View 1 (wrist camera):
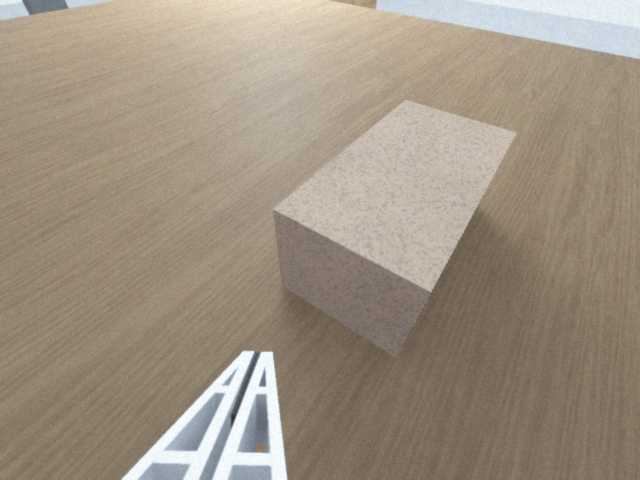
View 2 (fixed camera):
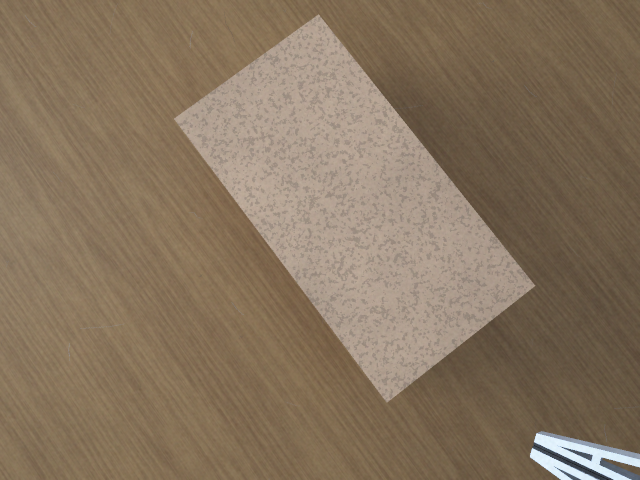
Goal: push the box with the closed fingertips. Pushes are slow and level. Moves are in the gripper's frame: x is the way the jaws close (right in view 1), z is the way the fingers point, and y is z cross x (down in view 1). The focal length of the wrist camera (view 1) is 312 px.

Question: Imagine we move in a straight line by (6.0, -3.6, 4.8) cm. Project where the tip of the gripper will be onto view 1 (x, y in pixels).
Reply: (404, 241)

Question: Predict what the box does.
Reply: It slides, and turns counterclockwise by about 10° (seen from above).
